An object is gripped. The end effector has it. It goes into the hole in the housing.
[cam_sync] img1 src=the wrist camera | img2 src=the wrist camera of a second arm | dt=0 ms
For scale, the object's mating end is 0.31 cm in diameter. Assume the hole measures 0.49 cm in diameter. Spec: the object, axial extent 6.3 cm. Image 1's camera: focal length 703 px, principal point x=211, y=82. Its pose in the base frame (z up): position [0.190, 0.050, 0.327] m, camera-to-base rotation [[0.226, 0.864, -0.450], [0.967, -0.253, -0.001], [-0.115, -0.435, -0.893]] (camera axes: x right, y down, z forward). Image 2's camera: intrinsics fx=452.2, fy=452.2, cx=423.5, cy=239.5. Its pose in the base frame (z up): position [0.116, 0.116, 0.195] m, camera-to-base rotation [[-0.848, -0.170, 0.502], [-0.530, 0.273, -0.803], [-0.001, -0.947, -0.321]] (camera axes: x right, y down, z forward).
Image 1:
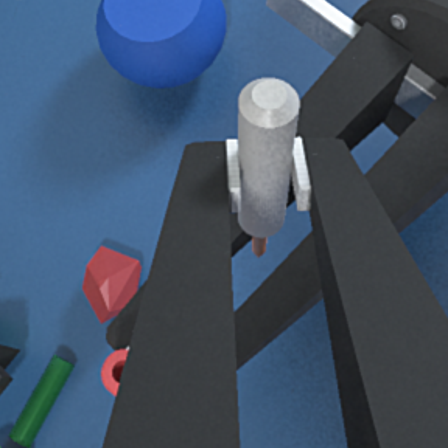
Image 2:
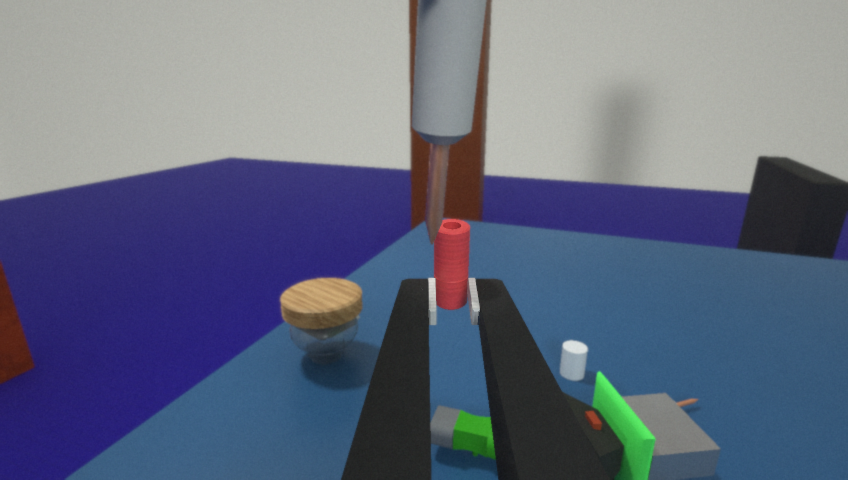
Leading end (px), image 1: x=258, y=256
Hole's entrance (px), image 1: x=122, y=371
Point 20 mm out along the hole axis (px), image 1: x=109, y=356
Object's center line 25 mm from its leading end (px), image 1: x=261, y=207
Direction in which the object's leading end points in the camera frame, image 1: [0.03, 0.59, 0.81]
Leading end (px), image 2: x=431, y=243
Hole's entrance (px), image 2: x=452, y=225
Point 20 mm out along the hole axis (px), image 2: x=453, y=151
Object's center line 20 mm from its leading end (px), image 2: x=440, y=134
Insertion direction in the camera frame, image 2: [0.01, 0.90, 0.43]
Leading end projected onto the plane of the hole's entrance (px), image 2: x=431, y=304
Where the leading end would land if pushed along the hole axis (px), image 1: x=256, y=272
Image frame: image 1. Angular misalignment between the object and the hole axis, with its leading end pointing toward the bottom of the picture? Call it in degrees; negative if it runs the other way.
6
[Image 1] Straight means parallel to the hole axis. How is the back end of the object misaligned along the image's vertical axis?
Tilted up
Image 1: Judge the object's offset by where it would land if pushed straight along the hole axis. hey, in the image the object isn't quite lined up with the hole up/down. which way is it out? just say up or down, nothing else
up
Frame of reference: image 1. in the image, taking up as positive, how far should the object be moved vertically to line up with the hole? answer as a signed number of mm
-22 mm
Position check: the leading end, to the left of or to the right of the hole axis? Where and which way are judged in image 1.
Right
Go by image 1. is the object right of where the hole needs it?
yes
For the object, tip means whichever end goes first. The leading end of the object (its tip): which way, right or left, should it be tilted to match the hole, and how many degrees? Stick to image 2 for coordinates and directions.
Right, 4°
